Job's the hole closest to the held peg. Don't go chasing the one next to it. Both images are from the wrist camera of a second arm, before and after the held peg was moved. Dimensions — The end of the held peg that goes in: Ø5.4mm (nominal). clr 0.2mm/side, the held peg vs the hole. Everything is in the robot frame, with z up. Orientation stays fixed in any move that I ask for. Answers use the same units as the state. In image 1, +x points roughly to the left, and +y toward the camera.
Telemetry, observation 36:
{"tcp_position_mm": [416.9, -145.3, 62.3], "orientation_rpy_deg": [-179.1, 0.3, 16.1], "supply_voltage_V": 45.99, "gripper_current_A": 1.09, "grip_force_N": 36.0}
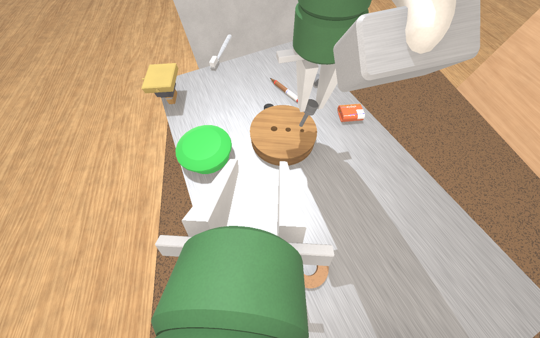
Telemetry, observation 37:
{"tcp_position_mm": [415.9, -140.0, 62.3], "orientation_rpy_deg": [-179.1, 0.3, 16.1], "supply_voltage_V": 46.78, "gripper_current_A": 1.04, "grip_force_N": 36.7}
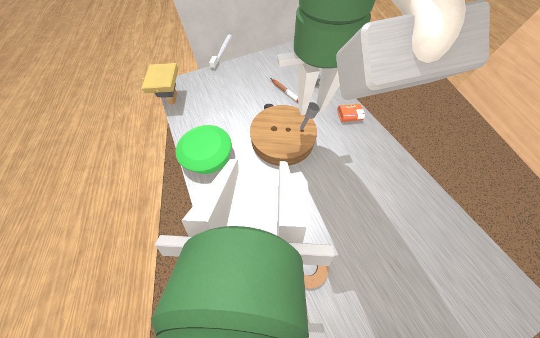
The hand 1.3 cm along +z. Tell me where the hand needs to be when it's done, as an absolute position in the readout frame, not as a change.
[415.9, -140.0, 75.3]

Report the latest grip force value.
36.7 N
